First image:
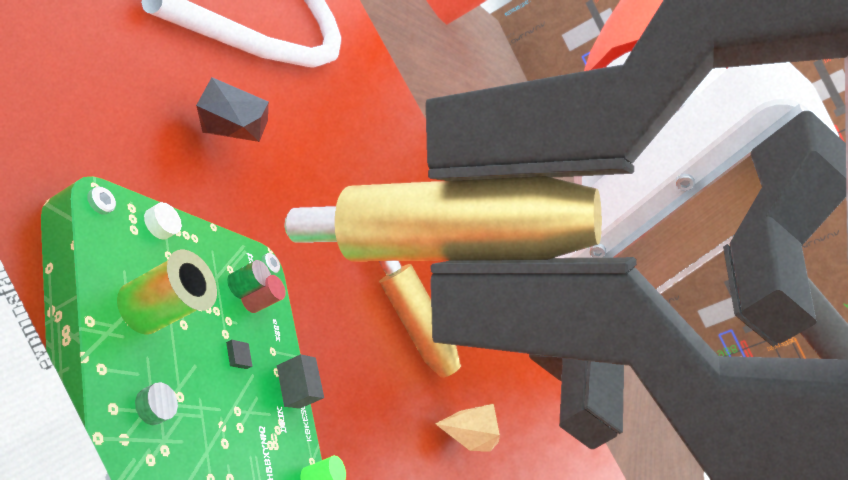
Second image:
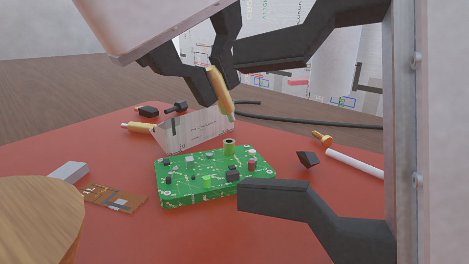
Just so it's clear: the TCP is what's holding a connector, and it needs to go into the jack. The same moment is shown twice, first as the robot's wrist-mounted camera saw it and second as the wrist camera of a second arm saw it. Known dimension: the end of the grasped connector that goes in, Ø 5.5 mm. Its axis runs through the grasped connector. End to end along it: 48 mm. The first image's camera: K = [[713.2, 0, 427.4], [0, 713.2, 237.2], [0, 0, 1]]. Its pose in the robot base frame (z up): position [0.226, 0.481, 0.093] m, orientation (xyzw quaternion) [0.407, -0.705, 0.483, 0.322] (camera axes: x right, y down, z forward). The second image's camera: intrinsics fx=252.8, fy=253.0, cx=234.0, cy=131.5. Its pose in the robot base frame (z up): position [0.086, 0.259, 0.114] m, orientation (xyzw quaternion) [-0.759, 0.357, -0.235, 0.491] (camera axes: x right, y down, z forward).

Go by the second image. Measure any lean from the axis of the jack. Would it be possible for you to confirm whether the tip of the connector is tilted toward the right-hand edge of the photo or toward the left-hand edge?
It is tilted toward the right-hand edge.

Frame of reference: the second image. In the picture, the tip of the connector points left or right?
right

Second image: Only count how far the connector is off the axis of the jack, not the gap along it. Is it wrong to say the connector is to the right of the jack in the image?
No

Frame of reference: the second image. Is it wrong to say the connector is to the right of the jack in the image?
No

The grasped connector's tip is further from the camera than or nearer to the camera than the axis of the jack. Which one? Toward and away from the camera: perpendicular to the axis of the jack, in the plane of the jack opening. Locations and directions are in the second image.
nearer

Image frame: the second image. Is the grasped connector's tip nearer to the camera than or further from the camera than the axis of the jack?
nearer

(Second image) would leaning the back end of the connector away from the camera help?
yes

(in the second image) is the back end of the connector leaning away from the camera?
no
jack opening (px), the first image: (192,279)
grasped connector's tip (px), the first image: (291,225)
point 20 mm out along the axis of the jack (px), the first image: (288,228)
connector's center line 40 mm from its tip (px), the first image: (539,218)
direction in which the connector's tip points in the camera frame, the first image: [-0.93, 0.02, 0.37]
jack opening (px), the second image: (229,141)
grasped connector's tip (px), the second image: (232,121)
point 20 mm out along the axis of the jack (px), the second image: (229,118)
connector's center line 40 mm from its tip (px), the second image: (214,77)
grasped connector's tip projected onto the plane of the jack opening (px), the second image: (232,142)
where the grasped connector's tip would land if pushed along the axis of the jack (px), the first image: (202,273)
